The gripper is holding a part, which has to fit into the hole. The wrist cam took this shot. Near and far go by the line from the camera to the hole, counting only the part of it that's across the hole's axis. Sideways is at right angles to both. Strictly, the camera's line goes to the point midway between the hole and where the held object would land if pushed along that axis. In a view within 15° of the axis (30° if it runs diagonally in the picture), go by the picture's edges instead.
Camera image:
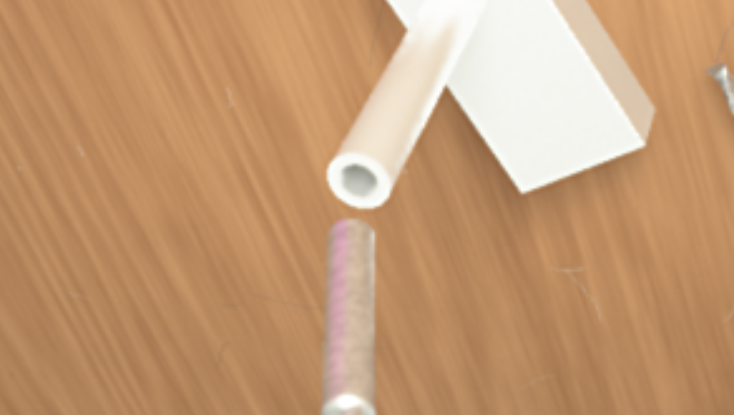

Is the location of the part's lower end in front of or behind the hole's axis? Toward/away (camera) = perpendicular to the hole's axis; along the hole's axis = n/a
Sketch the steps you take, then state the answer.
Leading end at (350, 234), hole at (358, 181)
Gap along the axis ≈ 23.1 mm
Pushed straight in, it lands at (409, 121)
Its miss has a component of 76.3 px toward the viewer
Scale that way ≈ 6.25 px/mm
Offset = 76.3 / 6.25 = 12.2 mm
=> in front
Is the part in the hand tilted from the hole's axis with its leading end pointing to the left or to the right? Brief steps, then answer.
Leading end at (350, 234)
20 mm back along its center line: (349, 362)
If it were straight, that would be at (287, 354)
The difference has a component of 57.5 px to the right
At about 10.17 px/mm, that's 57.5 / 10.17 = 5.7 mm
Its tail end leans asin(5.7 / 20) = 17° that way, so its leading end points to the left
=> left
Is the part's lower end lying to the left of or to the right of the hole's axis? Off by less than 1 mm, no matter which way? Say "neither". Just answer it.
right
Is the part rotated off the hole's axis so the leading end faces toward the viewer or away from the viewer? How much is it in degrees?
away, 6 deg
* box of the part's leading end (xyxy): [332, 219, 369, 248]
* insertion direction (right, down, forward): [0.34, -0.58, 0.74]
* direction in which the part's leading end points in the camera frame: [0.04, -0.61, 0.79]
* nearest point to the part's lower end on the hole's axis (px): (297, 293)
